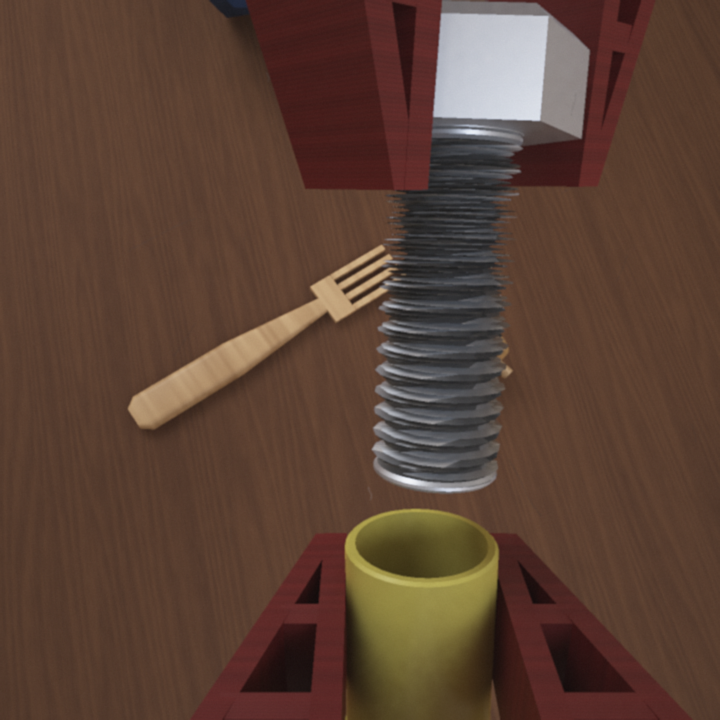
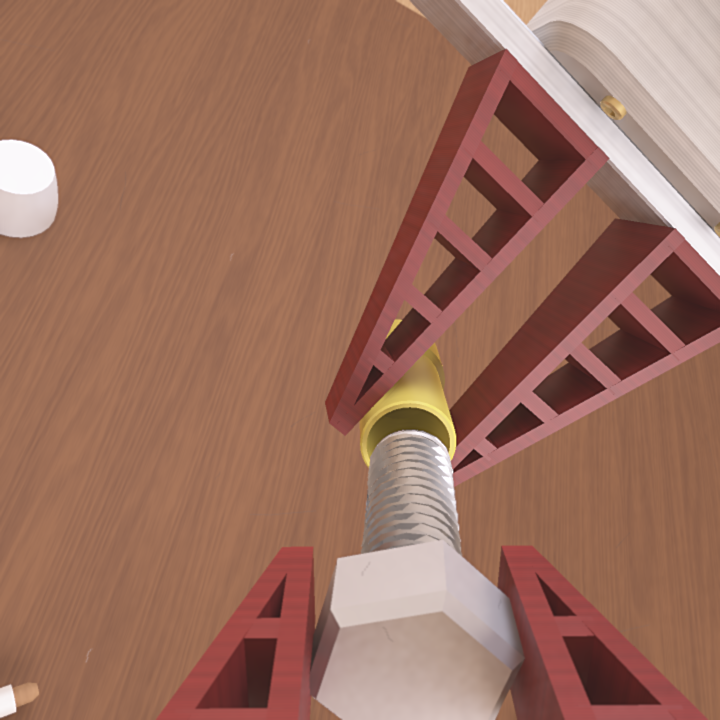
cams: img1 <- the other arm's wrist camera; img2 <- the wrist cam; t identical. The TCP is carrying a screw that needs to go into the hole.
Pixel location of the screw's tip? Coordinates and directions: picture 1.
(434, 471)
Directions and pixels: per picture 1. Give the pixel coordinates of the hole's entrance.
(421, 542)
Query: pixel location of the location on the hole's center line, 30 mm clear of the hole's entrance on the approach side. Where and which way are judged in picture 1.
(425, 316)
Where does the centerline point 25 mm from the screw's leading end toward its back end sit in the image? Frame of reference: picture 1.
(446, 272)
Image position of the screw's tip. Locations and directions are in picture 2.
(410, 463)
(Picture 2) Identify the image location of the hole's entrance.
(408, 444)
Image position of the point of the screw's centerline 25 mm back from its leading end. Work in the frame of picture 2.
(411, 547)
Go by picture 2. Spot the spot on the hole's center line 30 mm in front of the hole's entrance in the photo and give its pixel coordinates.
(421, 533)
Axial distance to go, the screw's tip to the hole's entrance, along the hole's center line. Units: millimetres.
10.2 mm
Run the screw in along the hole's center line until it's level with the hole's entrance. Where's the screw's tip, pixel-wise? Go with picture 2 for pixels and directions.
(406, 438)
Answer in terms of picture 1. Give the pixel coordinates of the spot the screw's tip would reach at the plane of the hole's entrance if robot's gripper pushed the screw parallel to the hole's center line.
(432, 545)
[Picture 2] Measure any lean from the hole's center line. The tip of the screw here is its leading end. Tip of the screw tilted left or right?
Right
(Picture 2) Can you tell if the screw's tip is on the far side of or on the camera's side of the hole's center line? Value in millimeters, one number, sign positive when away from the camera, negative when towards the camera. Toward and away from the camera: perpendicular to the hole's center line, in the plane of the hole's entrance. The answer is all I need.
-1.6
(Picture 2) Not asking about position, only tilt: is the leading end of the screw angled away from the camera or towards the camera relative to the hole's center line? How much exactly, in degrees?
0 degrees
